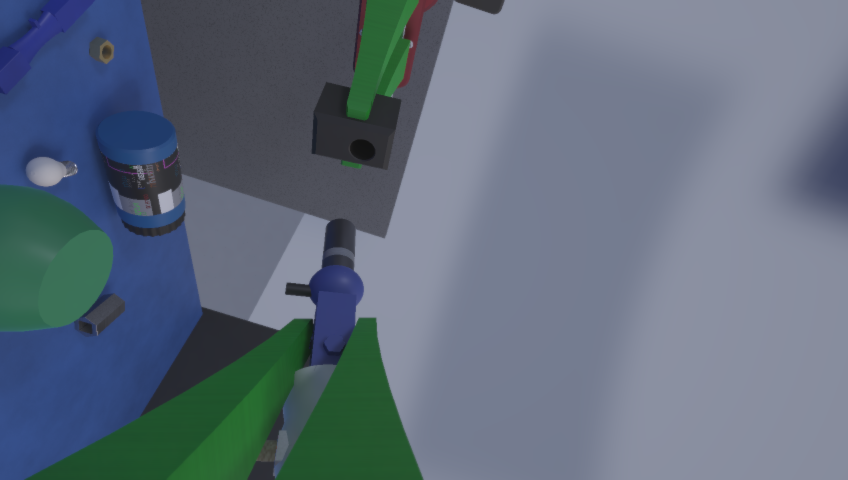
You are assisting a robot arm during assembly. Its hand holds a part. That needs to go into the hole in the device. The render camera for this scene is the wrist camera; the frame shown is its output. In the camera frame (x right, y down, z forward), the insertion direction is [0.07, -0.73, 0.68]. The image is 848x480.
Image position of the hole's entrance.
(362, 150)

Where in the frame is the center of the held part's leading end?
(340, 228)

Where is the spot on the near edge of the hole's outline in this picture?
(364, 140)

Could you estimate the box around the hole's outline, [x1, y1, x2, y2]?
[349, 140, 374, 160]

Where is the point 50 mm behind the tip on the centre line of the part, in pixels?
(331, 357)

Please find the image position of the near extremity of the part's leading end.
(343, 218)

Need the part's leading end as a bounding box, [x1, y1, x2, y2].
[326, 218, 355, 238]

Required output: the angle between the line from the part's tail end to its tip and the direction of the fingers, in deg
39 degrees

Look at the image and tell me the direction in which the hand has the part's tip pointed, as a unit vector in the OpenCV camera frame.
[-0.06, -0.74, 0.67]

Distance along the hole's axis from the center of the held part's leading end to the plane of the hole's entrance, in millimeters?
51.7 mm

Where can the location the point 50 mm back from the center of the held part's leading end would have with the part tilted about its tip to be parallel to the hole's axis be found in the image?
(306, 356)

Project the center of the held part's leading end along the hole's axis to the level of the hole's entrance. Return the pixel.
(364, 142)

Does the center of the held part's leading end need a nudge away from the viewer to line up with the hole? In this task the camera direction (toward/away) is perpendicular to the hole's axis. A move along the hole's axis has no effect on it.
yes

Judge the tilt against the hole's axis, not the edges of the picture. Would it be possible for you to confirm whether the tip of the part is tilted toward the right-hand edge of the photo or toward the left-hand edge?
It is tilted toward the left-hand edge.

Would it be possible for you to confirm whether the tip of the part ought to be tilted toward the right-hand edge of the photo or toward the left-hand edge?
It ought to be tilted toward the right-hand edge.

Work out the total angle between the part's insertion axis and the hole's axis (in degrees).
8 degrees
